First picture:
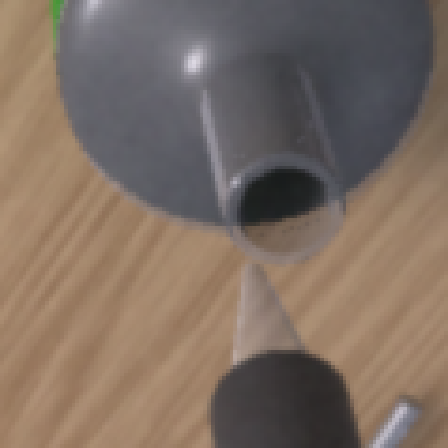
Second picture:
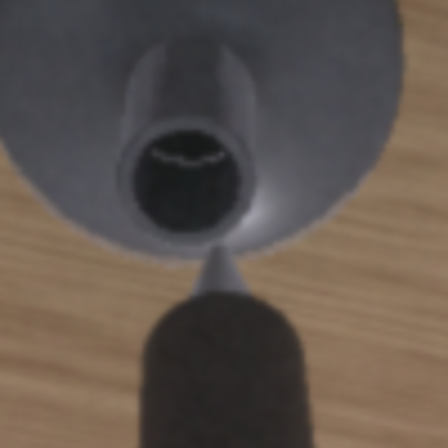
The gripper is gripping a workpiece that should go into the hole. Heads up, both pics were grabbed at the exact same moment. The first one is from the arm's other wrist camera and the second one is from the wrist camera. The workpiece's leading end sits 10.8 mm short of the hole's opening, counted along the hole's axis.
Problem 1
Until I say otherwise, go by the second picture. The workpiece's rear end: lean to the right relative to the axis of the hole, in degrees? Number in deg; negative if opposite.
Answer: 1.1
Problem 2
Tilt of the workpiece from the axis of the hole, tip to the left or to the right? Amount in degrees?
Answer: Left, 1.1 degrees
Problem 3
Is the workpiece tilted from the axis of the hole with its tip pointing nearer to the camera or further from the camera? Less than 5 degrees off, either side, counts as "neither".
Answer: neither
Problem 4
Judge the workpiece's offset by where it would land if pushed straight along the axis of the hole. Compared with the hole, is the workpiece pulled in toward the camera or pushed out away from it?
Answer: Pushed out
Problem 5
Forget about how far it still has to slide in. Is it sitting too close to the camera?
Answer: No
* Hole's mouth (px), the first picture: (285, 211)
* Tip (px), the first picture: (252, 269)
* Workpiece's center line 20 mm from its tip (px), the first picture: (270, 362)
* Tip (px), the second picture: (218, 254)
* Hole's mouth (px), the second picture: (186, 182)
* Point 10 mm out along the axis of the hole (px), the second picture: (184, 214)
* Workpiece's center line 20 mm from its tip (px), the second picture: (221, 329)
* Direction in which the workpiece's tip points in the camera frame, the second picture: [-0.02, -0.50, 0.87]
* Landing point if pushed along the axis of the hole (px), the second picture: (219, 218)
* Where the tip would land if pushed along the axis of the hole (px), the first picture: (243, 225)
